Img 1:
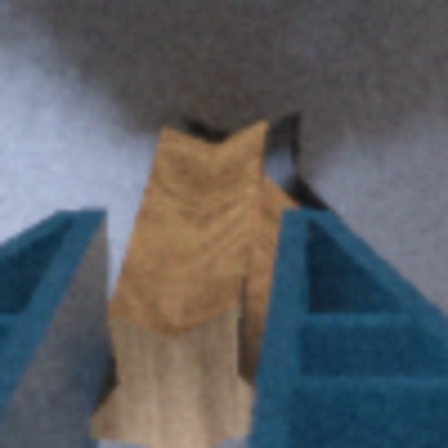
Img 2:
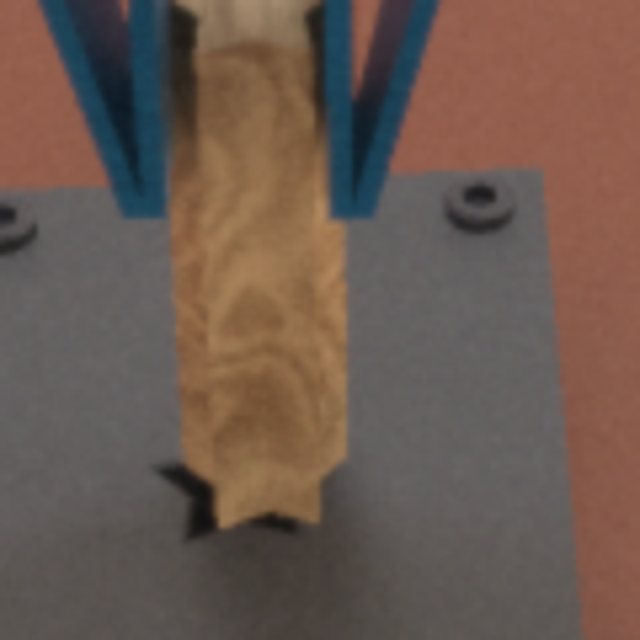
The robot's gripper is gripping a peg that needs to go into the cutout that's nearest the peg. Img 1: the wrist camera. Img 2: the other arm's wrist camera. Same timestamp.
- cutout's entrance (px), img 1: x=244, y=191
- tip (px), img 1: x=220, y=191
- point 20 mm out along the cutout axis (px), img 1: x=246, y=269
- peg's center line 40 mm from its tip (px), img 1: x=185, y=370
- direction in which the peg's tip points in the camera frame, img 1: [0.00, -0.26, 0.96]
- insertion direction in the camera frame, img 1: [-0.05, -0.26, 0.96]
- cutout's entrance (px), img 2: x=243, y=482
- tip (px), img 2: x=266, y=478
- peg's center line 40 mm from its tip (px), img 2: x=252, y=60
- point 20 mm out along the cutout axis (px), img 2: x=221, y=286
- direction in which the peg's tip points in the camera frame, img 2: [-0.09, 0.73, 0.68]
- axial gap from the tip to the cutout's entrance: 0 mm
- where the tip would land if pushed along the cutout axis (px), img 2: x=267, y=482
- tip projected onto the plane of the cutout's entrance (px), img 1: x=220, y=190

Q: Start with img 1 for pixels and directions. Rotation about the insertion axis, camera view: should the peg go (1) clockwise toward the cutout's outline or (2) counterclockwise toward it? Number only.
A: 1

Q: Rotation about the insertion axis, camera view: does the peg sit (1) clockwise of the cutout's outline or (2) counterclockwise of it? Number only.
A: 2

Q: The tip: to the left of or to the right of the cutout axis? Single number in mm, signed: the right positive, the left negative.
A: -2

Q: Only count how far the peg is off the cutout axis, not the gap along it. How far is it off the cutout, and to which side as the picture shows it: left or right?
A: 2 mm to the left

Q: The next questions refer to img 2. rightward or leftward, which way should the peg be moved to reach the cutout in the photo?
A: leftward
